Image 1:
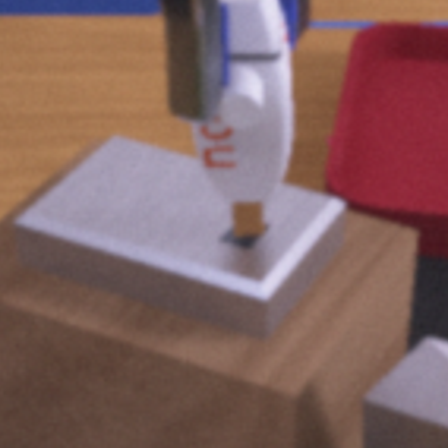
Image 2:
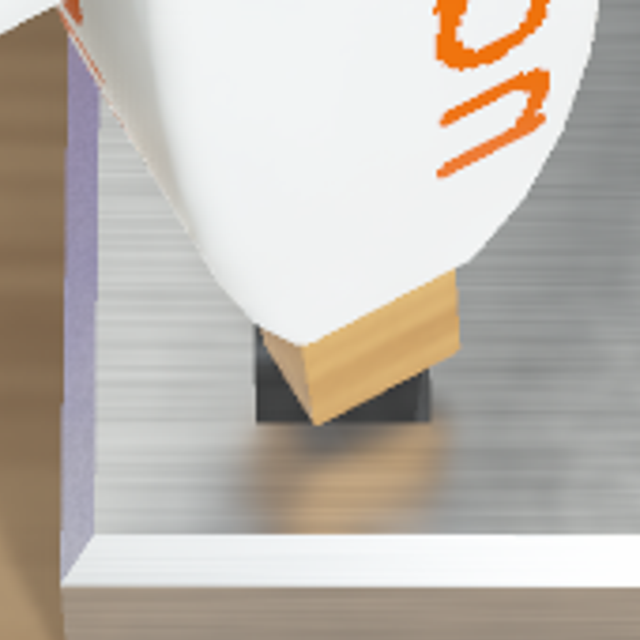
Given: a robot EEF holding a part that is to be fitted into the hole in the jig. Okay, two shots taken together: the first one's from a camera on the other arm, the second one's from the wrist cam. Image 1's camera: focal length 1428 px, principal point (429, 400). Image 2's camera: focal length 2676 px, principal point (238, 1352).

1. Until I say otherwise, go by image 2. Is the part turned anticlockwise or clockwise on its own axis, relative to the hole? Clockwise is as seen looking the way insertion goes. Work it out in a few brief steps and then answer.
Across its leading end, its midline runs from (293, 386) to (431, 314)
Matched to the hole, that would run from (284, 356) to (440, 344)
So it's rolled about 27° anticlockwise
So: Anticlockwise
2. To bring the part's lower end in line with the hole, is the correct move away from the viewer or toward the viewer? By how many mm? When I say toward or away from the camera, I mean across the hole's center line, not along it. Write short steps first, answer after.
Image 2: leading end at (362, 350), hole at (342, 370)
Image 1: leading end at (248, 221), hole at (244, 232)
Let g be the gap along the axis, d the offset away from image 2's camera, and s the offset to the right in image 2
s ≈ 1.0 mm
In image 2 it looks 1.1 mm out along the axis: 0.59 g + 0.81 d = 1.1
In image 1 it looks 2.3 mm out along the axis: 0.83 g + 0.29 d + 0.48 s = 2.3
Solving: g = 2.3 mm, d = -0.3 mm
So: 0.3 mm away
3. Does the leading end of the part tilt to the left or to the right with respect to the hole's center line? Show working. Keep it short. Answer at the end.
Leading end at (362, 350)
20 mm back along its center line: (330, 91)
If it were straight, that would be at (386, 83)
The difference has a component of 55.8 px to the left
At about 21.21 px/mm, that's 55.8 / 21.21 = 2.6 mm
Its rear end leans asin(2.6 / 20) = 7° that way, so its leading end points to the right
So: Right
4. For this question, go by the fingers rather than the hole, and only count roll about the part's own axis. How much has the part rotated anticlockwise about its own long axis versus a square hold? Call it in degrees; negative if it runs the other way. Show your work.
Across its leading end, its midline runs from (293, 386) to (431, 314)
Square in the fingers, that would run from (284, 356) to (440, 344)
So it's rolled about 27° anticlockwise
So: 27
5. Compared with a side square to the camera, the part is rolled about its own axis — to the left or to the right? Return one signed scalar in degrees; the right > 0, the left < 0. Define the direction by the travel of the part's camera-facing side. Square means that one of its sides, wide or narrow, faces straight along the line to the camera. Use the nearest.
22
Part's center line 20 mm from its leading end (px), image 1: (244, 139)
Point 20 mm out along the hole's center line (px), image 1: (245, 143)
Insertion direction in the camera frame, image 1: [-0.09, 0.76, 0.65]
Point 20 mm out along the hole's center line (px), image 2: (363, 111)
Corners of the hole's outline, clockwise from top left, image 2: (254, 318), (428, 319), (431, 424), (255, 423)
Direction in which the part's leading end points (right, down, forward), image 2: [0.12, 0.25, 0.96]
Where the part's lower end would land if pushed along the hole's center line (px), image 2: (359, 376)
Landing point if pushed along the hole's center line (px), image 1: (248, 231)
